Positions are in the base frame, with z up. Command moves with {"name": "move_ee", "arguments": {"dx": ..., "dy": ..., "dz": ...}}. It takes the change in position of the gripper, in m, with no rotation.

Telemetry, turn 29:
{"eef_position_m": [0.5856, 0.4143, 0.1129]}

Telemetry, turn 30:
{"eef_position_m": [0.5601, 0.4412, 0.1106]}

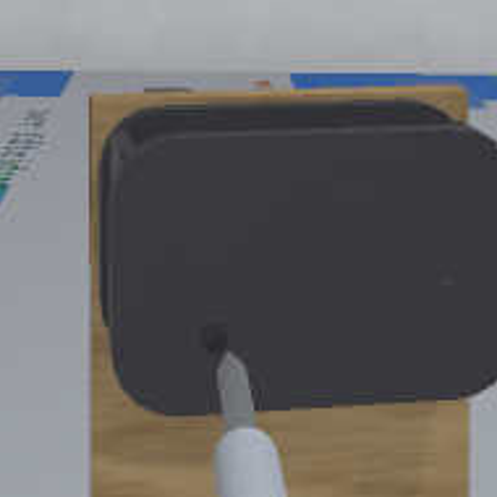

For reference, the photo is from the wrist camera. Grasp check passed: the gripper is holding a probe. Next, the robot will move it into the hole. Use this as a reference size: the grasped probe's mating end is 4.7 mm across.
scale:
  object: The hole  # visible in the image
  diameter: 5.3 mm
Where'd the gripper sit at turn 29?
[0.5856, 0.4143, 0.1129]

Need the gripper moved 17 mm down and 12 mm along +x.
{"name": "move_ee", "arguments": {"dx": 0.0120, "dy": 0.0000, "dz": -0.0170}}
